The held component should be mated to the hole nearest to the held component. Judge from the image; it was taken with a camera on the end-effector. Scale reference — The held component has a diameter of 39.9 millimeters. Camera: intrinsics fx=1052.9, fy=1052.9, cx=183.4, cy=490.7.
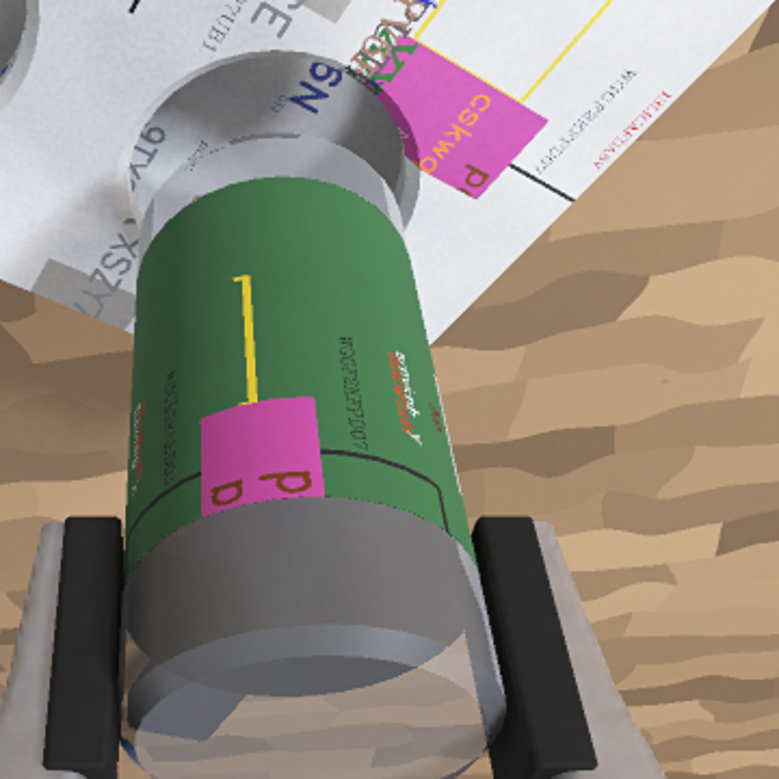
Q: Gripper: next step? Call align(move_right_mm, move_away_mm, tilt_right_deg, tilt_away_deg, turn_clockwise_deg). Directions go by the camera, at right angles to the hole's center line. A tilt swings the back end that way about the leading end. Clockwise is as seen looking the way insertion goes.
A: align(0.3, 0.5, 0, 0, 0)
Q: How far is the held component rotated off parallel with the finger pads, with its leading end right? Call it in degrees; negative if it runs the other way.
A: 0
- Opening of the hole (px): (266, 195)
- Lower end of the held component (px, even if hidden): (268, 242)
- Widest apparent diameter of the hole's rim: 281 px
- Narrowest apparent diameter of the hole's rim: 236 px
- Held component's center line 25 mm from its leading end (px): (278, 354)
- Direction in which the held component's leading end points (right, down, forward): [0.00, -0.77, 0.64]
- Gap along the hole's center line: 12.9 mm
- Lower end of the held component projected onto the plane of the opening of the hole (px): (264, 192)
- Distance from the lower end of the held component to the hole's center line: 0.6 mm
